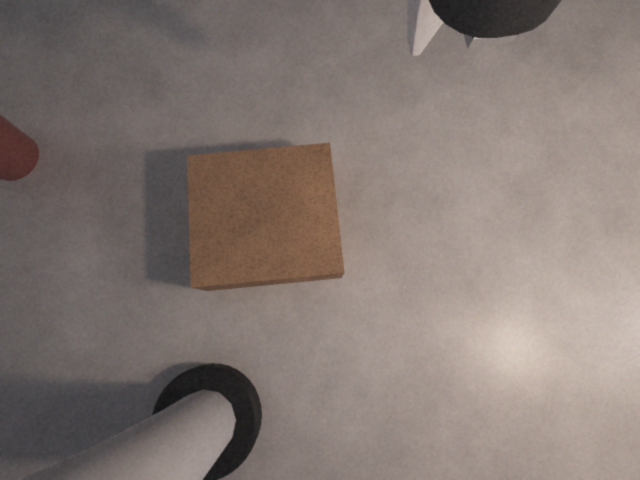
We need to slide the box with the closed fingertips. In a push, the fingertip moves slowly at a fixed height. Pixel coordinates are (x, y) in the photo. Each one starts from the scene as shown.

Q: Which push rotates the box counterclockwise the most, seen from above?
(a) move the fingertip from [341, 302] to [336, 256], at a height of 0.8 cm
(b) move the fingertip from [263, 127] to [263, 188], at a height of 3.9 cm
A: (a)

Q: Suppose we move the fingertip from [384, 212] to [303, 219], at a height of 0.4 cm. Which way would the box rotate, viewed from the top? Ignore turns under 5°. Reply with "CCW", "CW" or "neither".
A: neither

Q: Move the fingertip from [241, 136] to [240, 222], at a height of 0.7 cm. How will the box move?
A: It slides, and turns counterclockwise by about 25° (seen from above).
